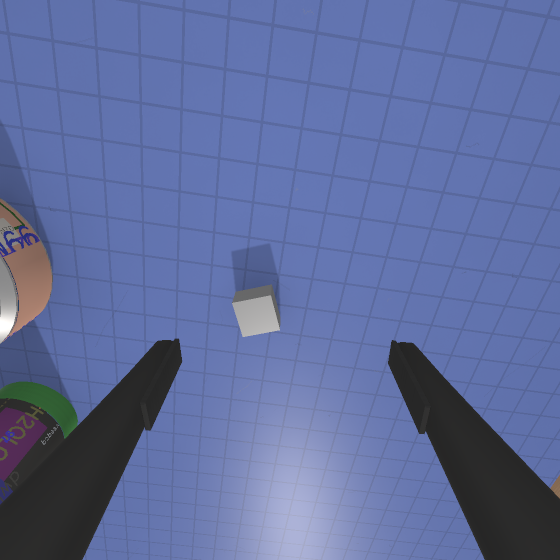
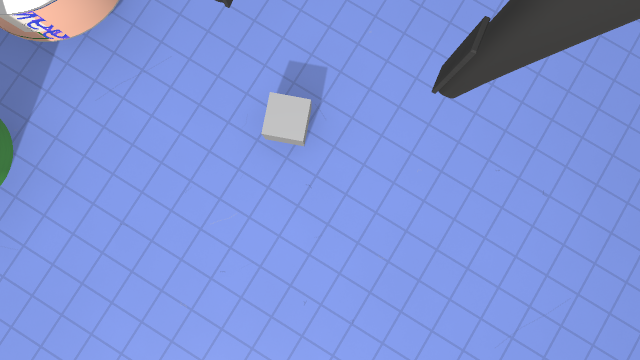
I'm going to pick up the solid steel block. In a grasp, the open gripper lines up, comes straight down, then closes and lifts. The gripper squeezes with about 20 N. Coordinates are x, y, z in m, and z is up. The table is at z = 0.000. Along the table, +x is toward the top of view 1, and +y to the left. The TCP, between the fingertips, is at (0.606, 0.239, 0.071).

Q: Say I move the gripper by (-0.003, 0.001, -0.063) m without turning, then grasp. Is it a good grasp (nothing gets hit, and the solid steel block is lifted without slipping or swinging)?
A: No.

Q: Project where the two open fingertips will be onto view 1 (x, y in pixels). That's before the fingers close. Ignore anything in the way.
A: (213, 284) and (352, 285)
